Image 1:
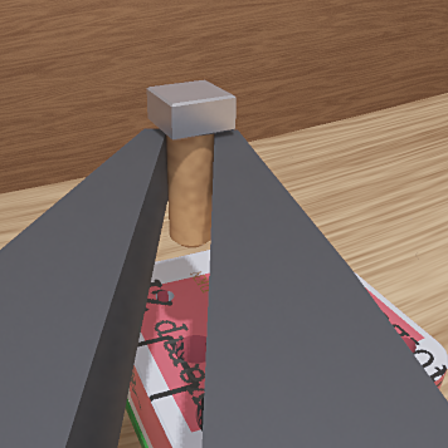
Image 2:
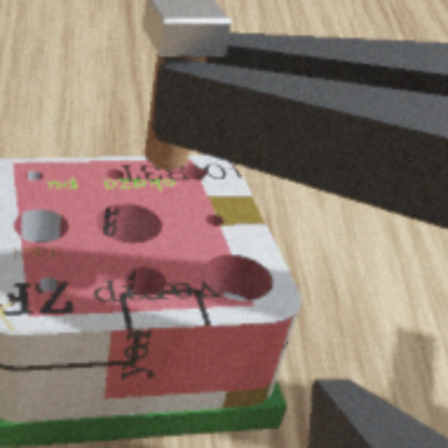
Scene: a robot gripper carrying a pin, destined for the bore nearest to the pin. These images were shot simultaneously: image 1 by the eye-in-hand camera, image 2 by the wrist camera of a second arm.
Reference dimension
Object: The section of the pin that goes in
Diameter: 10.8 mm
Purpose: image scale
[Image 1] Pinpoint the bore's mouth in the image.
(195, 348)
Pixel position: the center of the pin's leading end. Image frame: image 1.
(191, 239)
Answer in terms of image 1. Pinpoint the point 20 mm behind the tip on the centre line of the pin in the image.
(190, 166)
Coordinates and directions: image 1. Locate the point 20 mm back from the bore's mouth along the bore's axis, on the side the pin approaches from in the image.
(195, 296)
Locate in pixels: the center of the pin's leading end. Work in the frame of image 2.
(165, 162)
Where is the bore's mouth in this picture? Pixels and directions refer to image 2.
(145, 280)
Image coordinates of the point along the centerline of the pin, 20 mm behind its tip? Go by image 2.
(176, 85)
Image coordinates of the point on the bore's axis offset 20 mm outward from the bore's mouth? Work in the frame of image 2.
(153, 222)
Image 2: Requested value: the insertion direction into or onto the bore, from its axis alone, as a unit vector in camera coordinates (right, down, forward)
[-0.07, 0.73, 0.68]
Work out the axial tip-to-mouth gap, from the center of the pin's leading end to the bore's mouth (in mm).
38.6
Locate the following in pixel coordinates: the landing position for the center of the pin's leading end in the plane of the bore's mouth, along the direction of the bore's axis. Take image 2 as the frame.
(148, 282)
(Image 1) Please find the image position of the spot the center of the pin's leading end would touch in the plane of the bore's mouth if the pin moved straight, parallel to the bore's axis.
(194, 350)
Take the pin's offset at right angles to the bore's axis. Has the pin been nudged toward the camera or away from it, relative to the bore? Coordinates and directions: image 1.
Toward it
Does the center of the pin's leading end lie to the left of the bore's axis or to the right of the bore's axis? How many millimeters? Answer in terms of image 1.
0.6 mm left
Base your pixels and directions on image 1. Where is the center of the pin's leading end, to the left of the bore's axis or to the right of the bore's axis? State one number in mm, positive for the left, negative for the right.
0.6
